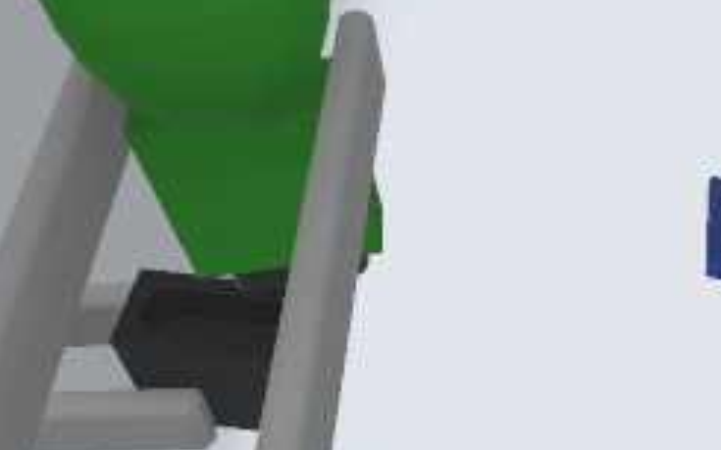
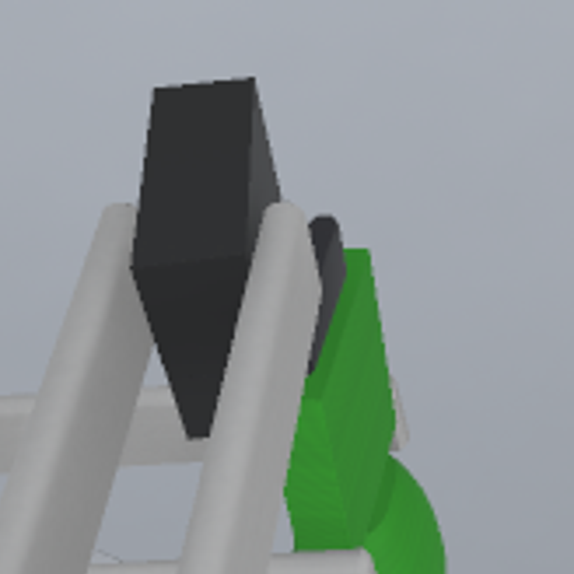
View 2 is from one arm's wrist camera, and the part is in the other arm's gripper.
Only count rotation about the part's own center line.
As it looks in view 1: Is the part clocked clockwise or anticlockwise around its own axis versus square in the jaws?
Anticlockwise
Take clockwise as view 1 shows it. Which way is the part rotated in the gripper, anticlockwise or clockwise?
Anticlockwise
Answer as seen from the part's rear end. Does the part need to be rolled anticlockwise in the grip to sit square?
No
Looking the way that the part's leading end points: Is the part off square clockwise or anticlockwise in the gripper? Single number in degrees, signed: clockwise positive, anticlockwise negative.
-6
